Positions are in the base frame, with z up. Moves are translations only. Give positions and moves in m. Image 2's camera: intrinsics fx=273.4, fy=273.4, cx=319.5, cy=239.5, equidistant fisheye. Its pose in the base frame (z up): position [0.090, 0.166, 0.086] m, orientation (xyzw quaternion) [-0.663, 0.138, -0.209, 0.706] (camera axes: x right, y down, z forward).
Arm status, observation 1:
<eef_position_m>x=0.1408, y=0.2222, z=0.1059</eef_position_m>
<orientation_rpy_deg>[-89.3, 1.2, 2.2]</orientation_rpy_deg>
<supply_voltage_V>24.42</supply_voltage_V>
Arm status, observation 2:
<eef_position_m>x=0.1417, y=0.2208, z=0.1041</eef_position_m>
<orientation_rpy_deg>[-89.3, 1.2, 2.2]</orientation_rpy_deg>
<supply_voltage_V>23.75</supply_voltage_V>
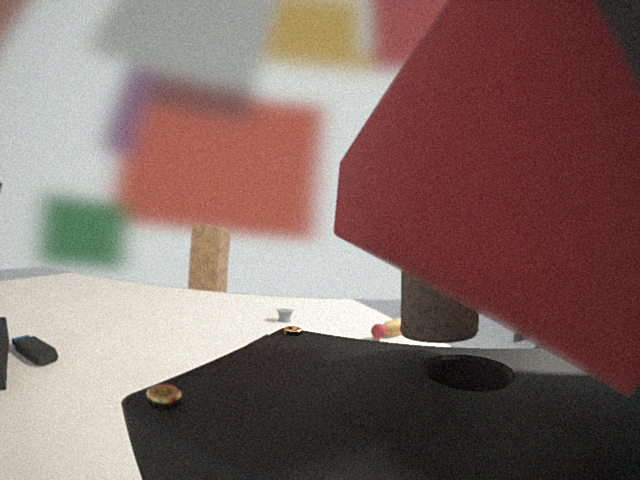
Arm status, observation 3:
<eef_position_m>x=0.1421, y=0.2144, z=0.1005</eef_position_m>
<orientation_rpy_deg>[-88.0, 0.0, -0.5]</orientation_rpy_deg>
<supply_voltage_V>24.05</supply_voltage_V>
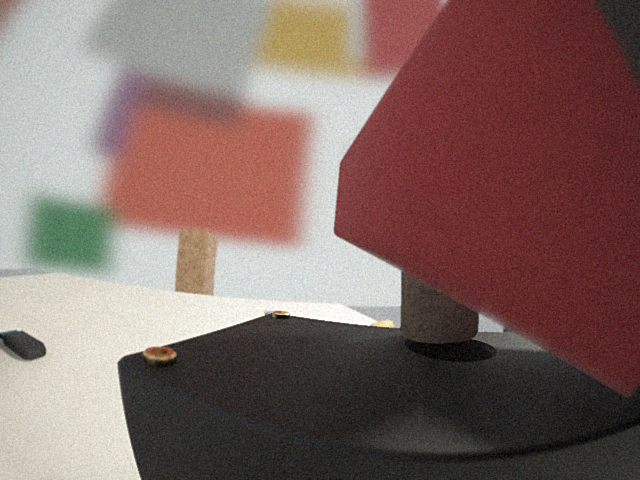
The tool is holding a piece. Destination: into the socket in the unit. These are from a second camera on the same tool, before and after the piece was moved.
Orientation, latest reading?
[-88.0, 0.0, -0.5]
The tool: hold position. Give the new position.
x=0.1421, y=0.2144, z=0.1005
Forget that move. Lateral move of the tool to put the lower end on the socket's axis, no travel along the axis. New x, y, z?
x=0.1408, y=0.2097, z=0.1005
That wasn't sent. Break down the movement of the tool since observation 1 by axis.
x=0.0013, y=-0.0078, z=-0.0054
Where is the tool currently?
x=0.1421, y=0.2144, z=0.1005
